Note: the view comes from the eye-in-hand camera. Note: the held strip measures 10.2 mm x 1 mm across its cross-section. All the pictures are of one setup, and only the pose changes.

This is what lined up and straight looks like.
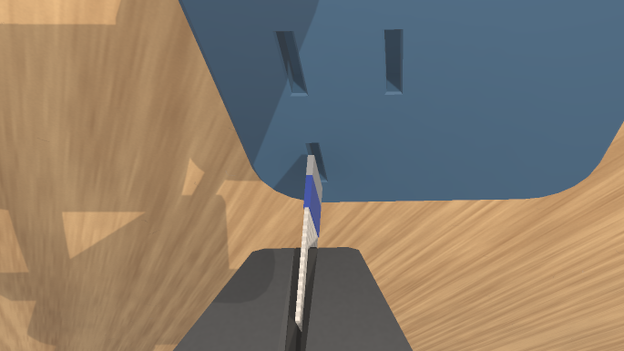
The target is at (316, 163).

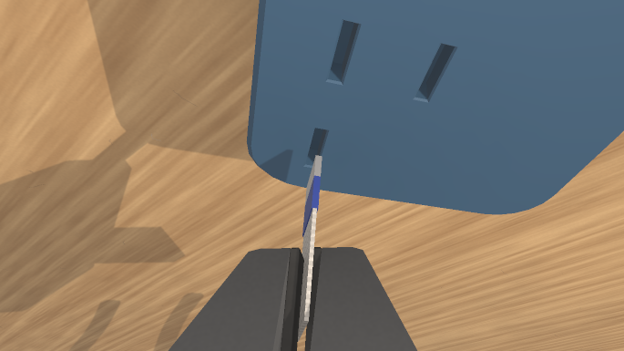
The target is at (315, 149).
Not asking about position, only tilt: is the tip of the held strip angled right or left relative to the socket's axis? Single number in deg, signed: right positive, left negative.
0

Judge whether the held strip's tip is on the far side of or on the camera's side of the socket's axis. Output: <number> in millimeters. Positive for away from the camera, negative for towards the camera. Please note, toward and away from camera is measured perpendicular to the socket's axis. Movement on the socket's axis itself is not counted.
0.1

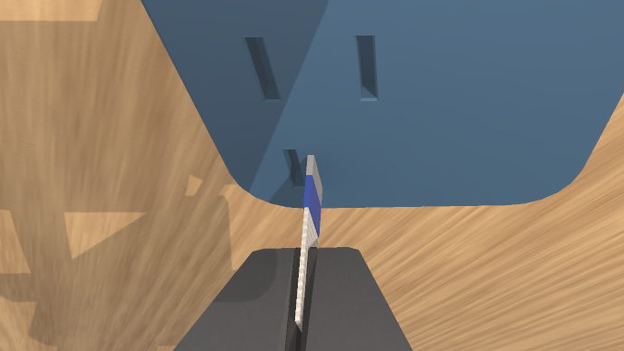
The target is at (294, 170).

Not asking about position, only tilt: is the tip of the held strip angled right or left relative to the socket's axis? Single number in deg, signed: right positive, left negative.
0

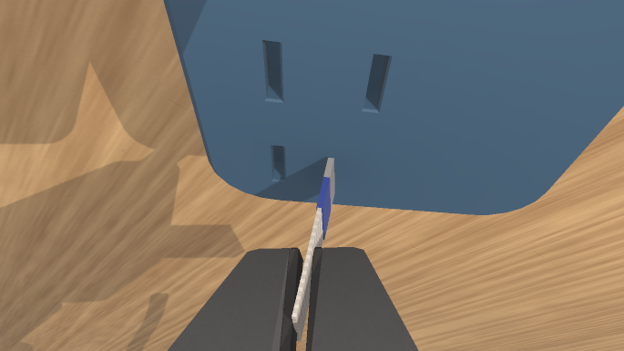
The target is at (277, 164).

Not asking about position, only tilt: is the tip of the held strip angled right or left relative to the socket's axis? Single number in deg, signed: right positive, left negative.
8

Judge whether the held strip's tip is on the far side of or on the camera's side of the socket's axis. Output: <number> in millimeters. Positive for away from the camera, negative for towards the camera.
0.2
